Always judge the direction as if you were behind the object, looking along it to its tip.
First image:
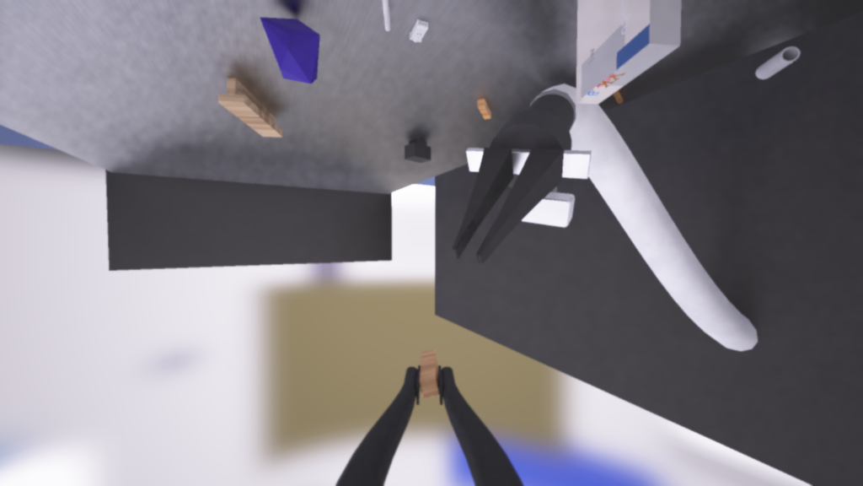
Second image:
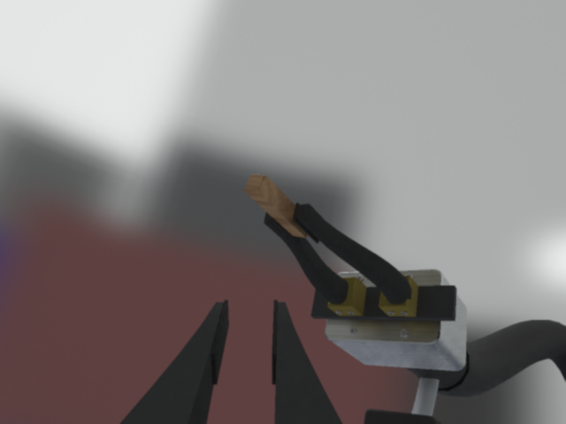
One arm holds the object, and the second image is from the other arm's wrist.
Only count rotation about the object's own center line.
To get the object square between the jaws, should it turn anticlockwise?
no
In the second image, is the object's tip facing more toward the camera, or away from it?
toward
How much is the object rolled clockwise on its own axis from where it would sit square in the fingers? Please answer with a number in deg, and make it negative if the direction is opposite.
-14
